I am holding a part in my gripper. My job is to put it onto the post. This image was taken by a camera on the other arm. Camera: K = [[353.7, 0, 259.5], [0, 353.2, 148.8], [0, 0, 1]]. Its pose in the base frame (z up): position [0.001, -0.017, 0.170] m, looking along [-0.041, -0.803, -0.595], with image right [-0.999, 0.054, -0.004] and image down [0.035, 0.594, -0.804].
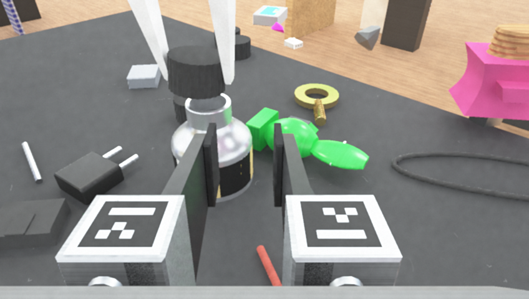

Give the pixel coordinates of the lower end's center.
[197, 87]

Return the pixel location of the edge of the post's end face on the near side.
[209, 112]

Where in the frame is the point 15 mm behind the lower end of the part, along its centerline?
[197, 63]

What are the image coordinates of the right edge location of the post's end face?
[229, 99]

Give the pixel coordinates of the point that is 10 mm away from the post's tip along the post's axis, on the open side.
[206, 87]

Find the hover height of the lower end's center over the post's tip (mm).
9.3

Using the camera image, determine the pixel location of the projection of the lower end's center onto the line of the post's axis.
[206, 88]

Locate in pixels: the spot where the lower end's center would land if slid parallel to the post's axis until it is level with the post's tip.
[198, 100]

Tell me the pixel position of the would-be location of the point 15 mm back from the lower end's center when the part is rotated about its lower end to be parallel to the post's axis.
[194, 64]

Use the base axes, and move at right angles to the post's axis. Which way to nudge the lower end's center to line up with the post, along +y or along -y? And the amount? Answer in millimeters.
1.8 mm +y

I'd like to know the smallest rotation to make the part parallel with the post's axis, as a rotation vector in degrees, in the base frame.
[-3, 6, 0]

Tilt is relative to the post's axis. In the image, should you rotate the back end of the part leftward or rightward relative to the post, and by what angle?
Leftward, 7°

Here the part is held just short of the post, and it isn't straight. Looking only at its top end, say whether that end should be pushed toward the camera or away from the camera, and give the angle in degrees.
Toward the camera, 2°

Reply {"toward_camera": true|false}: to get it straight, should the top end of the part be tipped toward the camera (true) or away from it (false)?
{"toward_camera": true}

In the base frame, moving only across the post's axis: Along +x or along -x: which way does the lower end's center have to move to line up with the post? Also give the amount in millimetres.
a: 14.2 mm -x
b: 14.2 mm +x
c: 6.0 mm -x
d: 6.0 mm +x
c
